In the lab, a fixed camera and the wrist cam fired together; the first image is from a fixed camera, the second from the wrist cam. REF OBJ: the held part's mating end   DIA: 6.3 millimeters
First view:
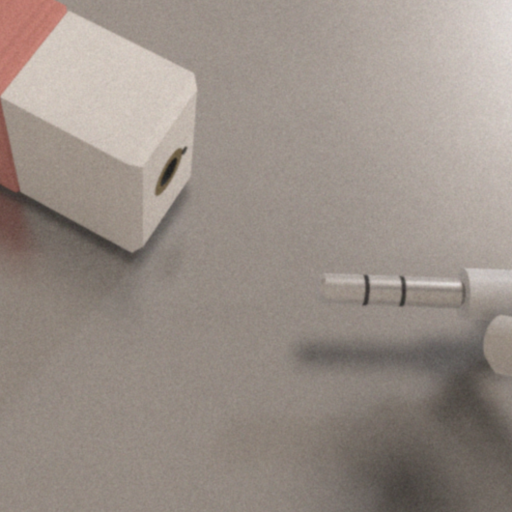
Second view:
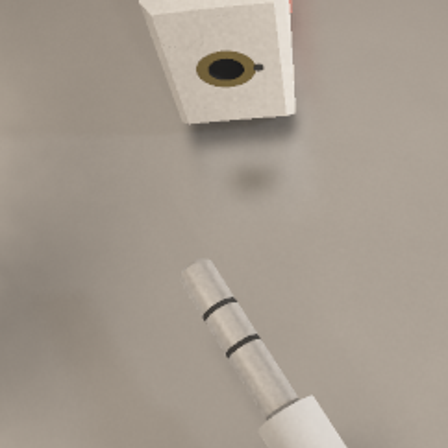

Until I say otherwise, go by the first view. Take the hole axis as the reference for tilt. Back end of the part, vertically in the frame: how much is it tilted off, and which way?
26°, up
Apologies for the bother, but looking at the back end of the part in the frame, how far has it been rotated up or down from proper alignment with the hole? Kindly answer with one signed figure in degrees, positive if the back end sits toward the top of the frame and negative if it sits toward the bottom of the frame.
+26°
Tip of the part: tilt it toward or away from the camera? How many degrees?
Away, 15°
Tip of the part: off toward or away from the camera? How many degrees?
Toward, 15°
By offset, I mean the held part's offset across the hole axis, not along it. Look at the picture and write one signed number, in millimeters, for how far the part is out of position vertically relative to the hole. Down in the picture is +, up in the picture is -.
+7 mm
